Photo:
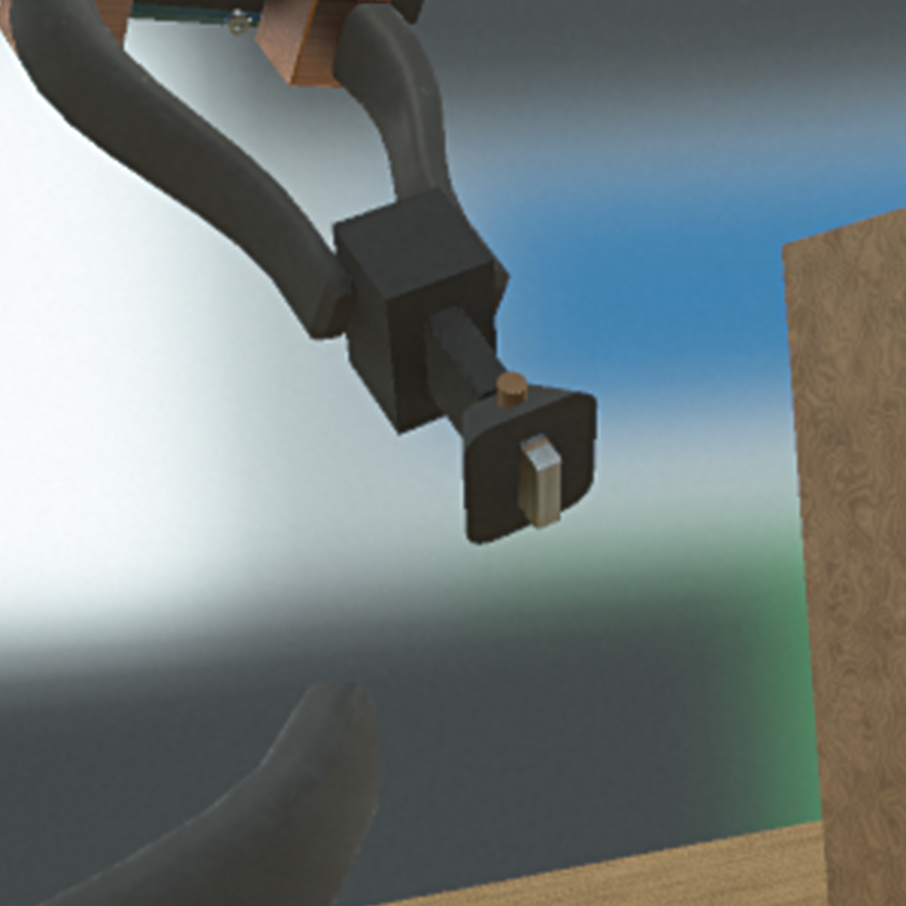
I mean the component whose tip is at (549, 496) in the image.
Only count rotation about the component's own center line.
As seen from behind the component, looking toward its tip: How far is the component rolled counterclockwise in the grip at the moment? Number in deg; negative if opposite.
-22
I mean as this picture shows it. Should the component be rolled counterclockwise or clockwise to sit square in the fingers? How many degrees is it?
22° clockwise
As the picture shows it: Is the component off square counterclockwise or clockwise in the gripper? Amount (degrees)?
22° counterclockwise
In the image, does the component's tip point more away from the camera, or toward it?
toward
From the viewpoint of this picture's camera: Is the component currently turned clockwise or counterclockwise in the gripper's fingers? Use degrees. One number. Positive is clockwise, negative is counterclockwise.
-22
